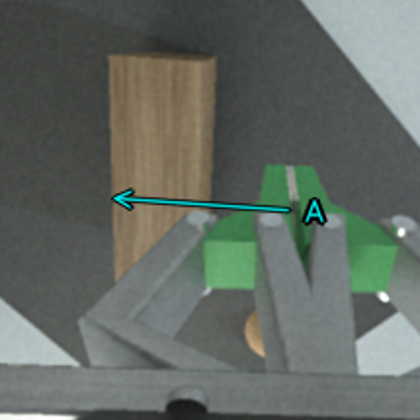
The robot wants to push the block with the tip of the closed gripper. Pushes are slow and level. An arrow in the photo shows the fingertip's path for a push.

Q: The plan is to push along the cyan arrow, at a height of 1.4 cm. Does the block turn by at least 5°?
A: Yes
